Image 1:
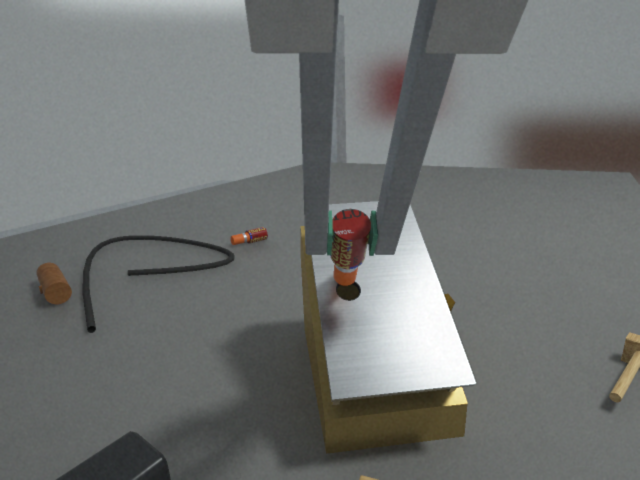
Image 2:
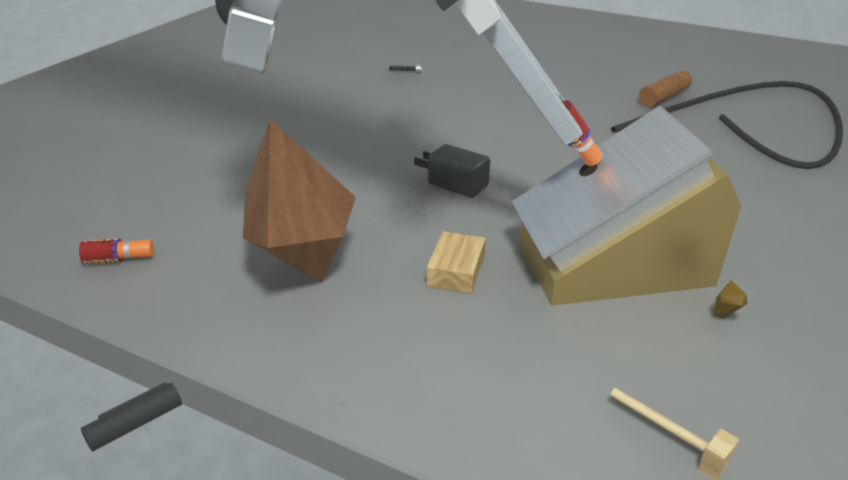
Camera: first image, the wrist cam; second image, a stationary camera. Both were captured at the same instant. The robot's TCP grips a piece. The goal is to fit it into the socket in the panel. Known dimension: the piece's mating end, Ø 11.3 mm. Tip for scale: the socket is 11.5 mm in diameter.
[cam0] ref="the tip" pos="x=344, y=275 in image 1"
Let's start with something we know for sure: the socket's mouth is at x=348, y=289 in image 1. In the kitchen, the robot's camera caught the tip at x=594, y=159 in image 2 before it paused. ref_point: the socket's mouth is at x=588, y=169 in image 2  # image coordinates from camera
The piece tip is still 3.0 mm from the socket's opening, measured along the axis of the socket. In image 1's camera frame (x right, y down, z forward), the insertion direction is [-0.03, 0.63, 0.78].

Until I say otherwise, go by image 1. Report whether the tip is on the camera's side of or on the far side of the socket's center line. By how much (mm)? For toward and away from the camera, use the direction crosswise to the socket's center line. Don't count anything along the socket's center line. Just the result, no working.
6 mm to the far side
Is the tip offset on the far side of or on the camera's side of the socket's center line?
far side
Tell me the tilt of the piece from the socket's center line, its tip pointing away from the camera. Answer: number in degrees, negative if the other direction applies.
5
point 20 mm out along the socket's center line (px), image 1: x=352, y=266
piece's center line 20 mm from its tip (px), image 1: x=347, y=254
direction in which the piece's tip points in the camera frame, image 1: [0.00, 0.57, 0.82]
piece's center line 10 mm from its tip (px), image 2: x=586, y=148
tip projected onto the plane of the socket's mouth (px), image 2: x=596, y=162
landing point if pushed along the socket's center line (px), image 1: x=344, y=279
